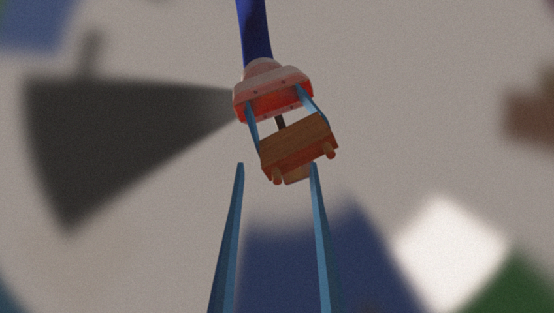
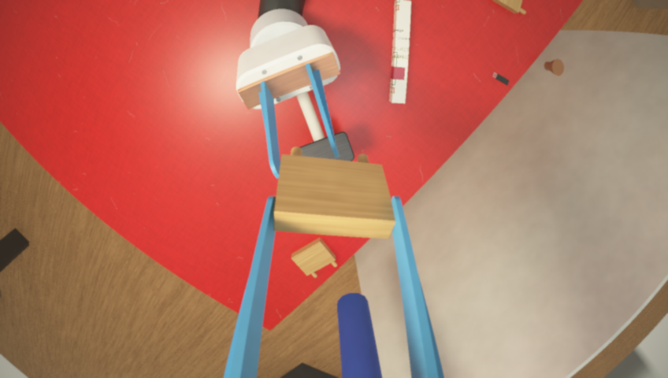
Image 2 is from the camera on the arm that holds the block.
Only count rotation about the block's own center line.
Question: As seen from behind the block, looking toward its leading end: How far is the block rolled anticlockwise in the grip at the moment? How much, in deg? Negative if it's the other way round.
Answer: -10
